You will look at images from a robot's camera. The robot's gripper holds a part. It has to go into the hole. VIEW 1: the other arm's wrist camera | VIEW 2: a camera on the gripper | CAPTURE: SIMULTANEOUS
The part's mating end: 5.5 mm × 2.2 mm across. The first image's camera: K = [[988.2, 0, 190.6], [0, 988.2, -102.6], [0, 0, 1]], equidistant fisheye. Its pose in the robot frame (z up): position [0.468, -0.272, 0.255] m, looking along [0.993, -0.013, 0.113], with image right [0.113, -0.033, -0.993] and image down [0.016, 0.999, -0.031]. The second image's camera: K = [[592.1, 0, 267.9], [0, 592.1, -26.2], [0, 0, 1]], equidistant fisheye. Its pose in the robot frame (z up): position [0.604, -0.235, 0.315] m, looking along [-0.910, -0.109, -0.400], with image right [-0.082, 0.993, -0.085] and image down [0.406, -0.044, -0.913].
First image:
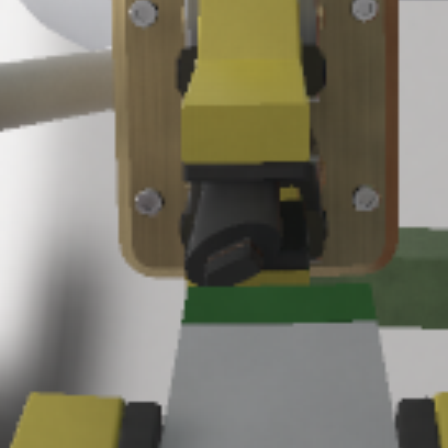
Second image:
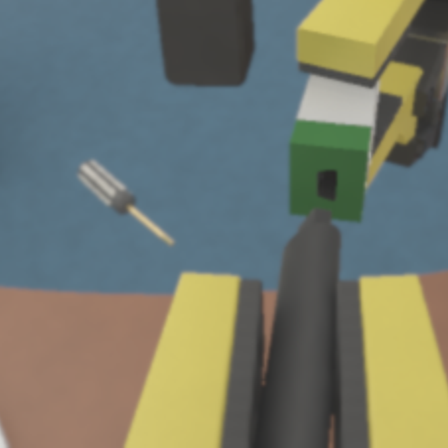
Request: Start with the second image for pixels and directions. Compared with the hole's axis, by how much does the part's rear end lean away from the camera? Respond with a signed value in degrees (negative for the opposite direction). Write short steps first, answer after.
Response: If it were straight, the part would be seen about 47° from end-on
It's seen about 46° from end-on
Its rear end leans 47 - 46 = 1° closer to the camera, so its tip points farther from the camera
=> -1
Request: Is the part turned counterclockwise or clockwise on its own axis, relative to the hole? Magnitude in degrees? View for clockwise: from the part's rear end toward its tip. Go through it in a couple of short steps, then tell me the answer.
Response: Across its tip, its midline runs from (305, 217) to (321, 223)
Matched to the hole, that would run from (304, 220) to (322, 221)
So it's rolled about 27° clockwise
=> Clockwise, 27 degrees
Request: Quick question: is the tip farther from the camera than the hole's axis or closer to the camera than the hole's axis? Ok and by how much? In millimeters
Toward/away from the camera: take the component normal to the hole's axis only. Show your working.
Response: The second image: tip at (313, 220), hole at (326, 184)
The first image: tip at (231, 274), hole at (279, 343)
Let g be the gap along the axis, d the offset away from the second image's camera, and s the offset to the right in the second image
s ≈ -0.6 mm
In the second image it looks 4.8 mm out along the axis: 0.68 g + 0.73 d = 4.8
In the first image it looks -4.3 mm across the axis (right is positive): 0.99 d + 0.13 s = -4.3
Solving: g = 11.6 mm, d = -4.3 mm
=> Closer, 4.3 mm
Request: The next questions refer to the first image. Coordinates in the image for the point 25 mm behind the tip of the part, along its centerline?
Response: (239, 191)
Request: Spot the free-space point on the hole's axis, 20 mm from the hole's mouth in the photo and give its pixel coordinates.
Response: (278, 234)
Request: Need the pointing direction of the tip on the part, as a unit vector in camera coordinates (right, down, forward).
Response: [-0.08, 0.02, -1.00]
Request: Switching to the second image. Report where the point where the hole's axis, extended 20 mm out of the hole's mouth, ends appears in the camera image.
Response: (301, 293)
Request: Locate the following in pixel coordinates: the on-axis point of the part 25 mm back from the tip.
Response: (295, 397)
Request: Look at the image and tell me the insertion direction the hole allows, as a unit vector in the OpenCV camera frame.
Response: [0.22, -0.37, 0.90]
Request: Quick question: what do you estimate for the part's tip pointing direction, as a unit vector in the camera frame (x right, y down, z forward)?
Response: [0.12, -0.37, 0.92]
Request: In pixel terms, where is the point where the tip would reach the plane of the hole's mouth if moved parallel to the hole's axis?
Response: (327, 162)
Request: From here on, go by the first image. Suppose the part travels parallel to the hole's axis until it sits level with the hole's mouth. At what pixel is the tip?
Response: (225, 342)
